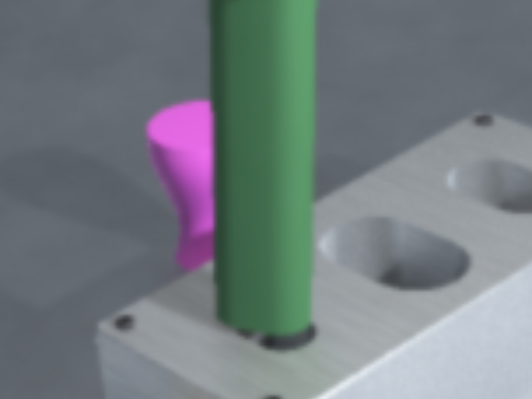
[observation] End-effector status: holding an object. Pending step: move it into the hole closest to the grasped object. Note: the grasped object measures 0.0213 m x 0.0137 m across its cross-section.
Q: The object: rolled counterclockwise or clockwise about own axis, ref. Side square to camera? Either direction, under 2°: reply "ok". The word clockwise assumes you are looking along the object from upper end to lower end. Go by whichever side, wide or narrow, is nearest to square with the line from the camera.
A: Clockwise

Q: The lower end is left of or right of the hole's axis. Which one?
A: Left

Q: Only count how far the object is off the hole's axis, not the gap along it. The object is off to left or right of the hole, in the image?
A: Left

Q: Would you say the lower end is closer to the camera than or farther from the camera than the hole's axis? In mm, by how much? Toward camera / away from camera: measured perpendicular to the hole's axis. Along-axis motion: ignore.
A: Farther, 2 mm

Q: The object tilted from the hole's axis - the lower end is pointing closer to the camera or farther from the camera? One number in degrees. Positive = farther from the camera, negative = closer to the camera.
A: -2.3

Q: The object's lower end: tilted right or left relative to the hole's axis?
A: Left

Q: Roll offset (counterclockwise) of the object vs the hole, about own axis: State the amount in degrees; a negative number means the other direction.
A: 25.4

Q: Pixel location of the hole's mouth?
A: [271, 326]

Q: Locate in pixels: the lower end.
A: [263, 315]

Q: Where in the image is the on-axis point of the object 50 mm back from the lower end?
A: [262, 104]

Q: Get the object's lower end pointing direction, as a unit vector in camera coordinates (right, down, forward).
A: [0.06, 0.85, 0.53]

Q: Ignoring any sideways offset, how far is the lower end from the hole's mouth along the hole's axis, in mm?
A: 2 mm

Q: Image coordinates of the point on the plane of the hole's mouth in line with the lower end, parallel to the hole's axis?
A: [263, 322]

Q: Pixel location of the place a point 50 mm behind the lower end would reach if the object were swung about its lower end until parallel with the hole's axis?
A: [250, 109]
